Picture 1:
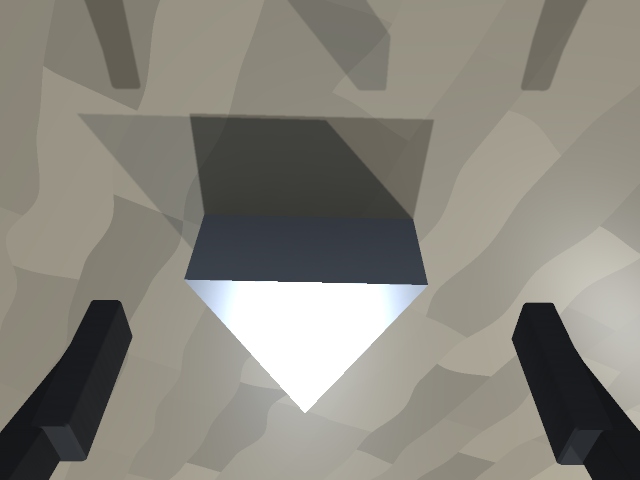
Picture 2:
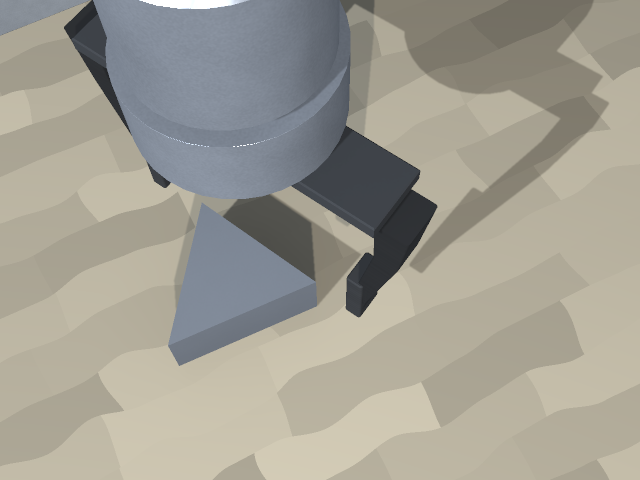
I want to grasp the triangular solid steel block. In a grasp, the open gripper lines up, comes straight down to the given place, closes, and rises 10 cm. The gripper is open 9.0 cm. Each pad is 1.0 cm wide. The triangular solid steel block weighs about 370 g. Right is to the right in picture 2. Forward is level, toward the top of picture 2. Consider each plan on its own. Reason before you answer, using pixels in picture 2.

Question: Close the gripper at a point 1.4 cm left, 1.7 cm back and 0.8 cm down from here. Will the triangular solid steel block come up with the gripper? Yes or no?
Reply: Open fingertips: [143, 224] and [319, 345]
Their height above the table: 3.1 cm
Way in: clear.
Between the pads: nothing. They close 0.4 cm short of it.
Answer: No

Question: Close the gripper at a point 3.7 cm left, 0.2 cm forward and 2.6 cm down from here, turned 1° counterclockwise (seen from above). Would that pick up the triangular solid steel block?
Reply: Open fingertips: [102, 203] and [265, 313]
Their height above the table: 1.4 cm
Way in: a finger hits the triangular solid steel block at [274, 291].
Answer: No

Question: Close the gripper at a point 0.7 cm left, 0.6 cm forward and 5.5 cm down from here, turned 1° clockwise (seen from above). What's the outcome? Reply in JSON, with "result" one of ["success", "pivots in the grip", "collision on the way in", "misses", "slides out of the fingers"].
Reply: Open fingertips: [181, 222] and [335, 329]
Their height above the table: -1.5 cm
Way in: a finger hits the table at [339, 335].
Answer: {"result": "collision on the way in"}
